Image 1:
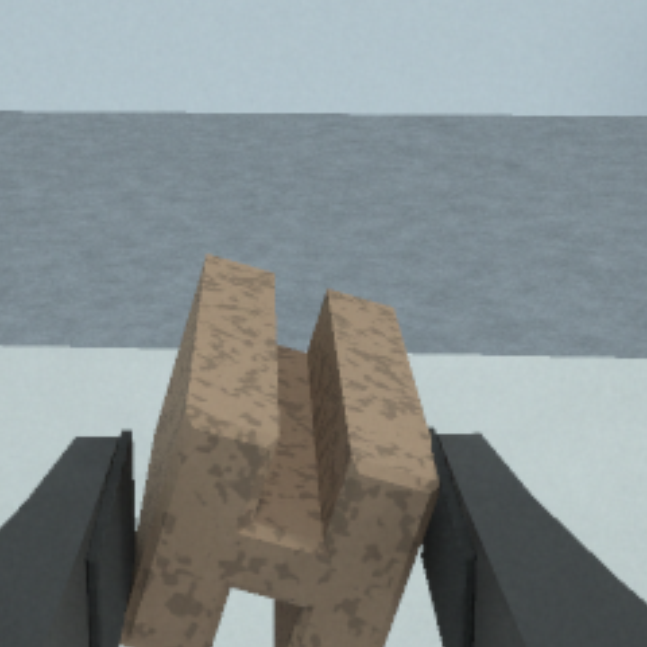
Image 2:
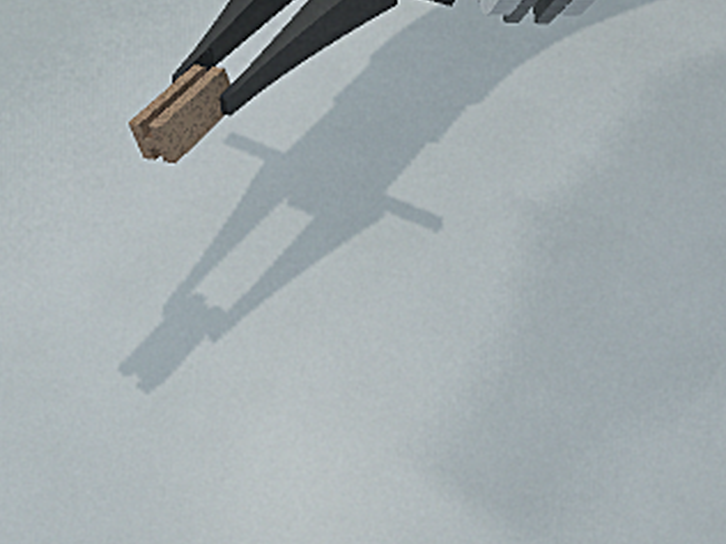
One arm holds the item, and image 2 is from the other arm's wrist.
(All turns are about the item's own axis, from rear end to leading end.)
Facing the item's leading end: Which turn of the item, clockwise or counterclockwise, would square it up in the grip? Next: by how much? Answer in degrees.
clockwise, 17 degrees
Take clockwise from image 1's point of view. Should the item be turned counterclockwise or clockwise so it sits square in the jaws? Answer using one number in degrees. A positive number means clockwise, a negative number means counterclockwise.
-17
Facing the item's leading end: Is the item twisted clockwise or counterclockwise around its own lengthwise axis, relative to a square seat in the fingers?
counterclockwise
